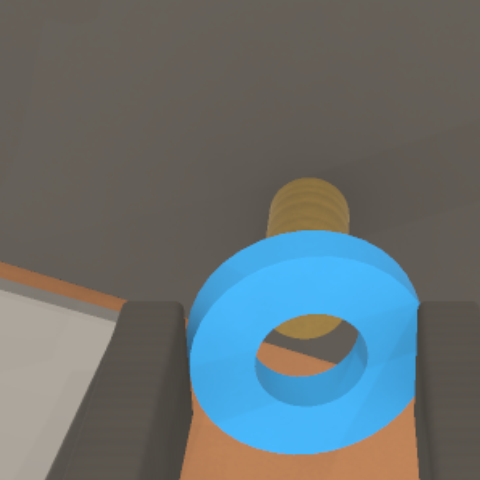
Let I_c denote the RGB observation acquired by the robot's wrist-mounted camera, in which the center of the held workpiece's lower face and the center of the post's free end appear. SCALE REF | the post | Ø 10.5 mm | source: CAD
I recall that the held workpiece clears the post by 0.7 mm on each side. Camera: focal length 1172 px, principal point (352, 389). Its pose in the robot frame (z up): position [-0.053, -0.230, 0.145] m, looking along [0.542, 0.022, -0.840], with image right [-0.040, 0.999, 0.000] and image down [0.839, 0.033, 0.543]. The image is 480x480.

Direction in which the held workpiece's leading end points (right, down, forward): [-0.17, -0.60, 0.78]
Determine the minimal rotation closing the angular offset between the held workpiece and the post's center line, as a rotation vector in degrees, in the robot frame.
[10, -4, 0]
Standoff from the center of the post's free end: 10.2 mm
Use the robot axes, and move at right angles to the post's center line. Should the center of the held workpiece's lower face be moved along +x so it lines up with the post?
Yes
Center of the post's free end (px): (303, 299)
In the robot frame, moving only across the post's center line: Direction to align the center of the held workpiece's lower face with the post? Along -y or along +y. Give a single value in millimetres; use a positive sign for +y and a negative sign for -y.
-0.5
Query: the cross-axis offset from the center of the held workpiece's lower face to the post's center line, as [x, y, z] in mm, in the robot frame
[1.6, -0.5, 0.0]
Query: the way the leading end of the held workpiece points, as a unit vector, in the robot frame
[-0.07, -0.17, -0.98]
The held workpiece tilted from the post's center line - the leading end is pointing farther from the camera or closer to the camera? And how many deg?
3.9 degrees closer
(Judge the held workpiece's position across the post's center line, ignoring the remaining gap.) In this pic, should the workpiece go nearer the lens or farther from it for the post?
Farther
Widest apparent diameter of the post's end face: 91 px
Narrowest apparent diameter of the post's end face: 79 px
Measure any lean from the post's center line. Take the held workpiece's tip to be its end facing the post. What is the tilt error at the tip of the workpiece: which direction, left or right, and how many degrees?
Left, 10.1°
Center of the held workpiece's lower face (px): (304, 332)
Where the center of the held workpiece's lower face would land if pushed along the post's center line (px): (307, 287)
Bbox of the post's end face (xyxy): [258, 259, 348, 338]
